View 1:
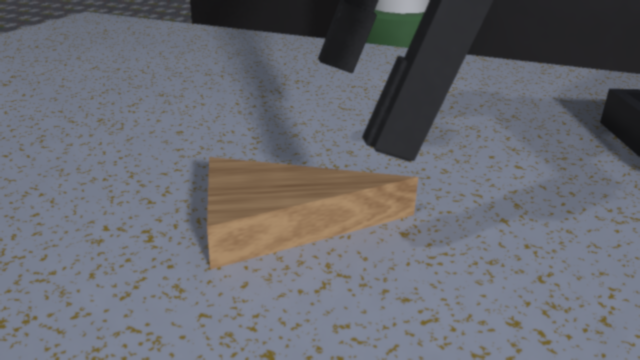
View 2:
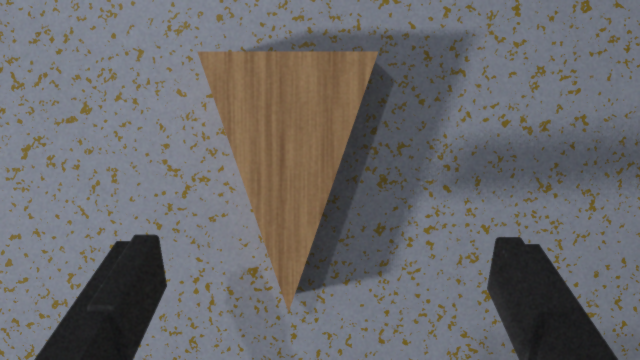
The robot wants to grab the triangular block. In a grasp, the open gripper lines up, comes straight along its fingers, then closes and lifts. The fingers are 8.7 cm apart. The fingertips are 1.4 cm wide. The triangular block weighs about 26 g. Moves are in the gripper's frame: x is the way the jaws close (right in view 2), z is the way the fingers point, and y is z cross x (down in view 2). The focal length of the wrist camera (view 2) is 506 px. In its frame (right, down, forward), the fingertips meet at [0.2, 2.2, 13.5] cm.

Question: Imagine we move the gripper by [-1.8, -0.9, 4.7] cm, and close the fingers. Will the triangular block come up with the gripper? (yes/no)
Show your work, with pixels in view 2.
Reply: Open fingertips: [149, 159] and [402, 160]
Their height above the table: 0.6 cm
Way in: clear.
The fingers overlap it by 1.5 cm from their tips.
Width at the pads: 3.7 cm
Once gripped, the pads press on it about 20° from head-on.
Weight: about 26 g
Center of mass: [290, 140]
The pads can hold that.
Answer: yes

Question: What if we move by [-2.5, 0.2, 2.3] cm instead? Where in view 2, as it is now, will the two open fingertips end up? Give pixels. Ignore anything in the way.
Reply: [107, 223] and [388, 225]

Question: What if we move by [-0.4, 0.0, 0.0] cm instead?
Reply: [148, 261] and [475, 263]

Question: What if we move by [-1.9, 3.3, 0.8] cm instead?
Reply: [124, 334] and [405, 337]

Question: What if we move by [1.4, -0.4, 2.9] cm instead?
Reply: [233, 198] and [511, 200]

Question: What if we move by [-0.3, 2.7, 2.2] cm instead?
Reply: [185, 290] and [450, 293]

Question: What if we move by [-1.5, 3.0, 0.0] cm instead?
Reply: [126, 346] and [423, 349]
